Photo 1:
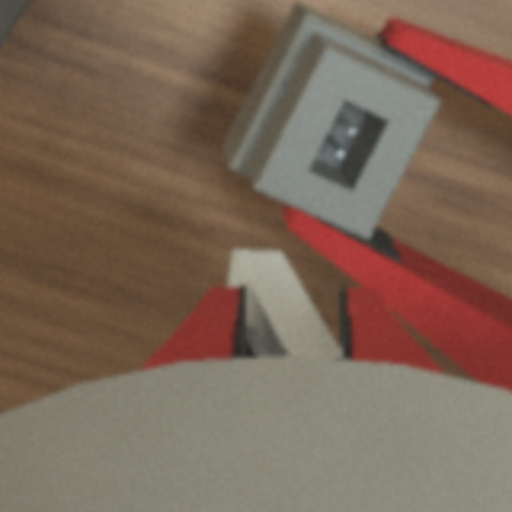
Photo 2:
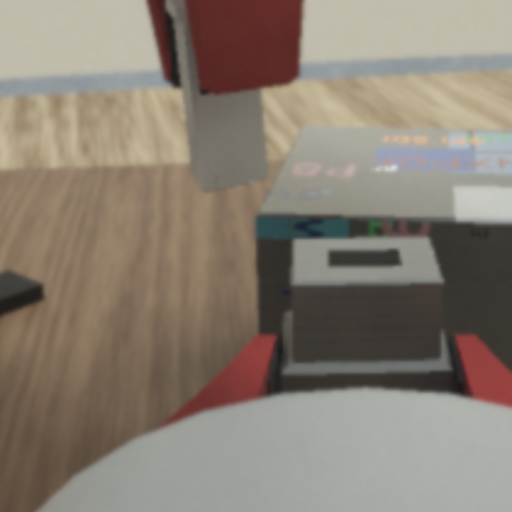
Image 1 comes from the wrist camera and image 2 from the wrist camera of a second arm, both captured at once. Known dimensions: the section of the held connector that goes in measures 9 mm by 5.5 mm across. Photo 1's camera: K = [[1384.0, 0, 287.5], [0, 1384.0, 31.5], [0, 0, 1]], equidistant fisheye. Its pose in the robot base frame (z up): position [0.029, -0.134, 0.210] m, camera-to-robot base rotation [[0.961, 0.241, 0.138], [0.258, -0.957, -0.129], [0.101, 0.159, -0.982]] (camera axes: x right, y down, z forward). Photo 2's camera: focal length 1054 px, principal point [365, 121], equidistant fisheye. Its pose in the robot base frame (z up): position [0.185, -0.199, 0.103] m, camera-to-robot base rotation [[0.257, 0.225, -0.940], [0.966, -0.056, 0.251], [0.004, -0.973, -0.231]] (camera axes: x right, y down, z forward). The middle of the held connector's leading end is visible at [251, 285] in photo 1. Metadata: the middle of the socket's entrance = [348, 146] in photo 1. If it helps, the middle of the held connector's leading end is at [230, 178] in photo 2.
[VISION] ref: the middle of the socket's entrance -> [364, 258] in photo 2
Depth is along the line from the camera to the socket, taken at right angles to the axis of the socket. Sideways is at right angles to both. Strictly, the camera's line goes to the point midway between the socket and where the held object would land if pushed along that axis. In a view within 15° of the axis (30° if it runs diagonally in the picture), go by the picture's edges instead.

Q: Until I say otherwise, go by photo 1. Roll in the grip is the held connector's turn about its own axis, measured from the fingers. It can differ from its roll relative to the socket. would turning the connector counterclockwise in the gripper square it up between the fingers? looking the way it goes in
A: yes

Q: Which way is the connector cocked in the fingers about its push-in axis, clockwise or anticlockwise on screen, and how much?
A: clockwise, 8°

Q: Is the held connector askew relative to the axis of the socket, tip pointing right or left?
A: Left

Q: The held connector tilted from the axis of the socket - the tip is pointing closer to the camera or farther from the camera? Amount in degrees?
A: Closer, 10°

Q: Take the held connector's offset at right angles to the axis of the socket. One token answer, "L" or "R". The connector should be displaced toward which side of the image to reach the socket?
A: R

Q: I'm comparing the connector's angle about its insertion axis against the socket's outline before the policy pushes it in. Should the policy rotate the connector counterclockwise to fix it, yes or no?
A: No.

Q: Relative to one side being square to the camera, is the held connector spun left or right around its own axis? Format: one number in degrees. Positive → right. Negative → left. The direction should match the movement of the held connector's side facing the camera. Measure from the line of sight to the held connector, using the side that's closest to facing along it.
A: 32

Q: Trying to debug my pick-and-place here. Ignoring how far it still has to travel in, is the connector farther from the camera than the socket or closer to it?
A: Farther

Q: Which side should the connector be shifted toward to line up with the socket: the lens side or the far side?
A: the lens side
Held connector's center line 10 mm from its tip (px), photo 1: [273, 328]
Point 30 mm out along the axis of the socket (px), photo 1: [399, 223]
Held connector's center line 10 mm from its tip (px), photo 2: [223, 109]
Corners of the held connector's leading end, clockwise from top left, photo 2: [192, 176], [256, 162], [269, 179], [202, 194]
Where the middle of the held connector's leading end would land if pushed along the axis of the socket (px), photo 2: [232, 245]
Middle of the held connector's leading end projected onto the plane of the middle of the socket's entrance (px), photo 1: [243, 257]

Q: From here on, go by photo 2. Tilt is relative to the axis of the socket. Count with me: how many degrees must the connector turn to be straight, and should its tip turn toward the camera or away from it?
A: 11 degrees, toward the camera.

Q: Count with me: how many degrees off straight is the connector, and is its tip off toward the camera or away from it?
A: 11 degrees, away from the camera.

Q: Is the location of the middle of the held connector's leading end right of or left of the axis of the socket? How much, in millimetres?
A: Left, 17.4 mm

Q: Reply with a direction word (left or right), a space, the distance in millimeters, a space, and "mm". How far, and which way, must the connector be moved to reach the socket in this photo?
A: right 17.4 mm
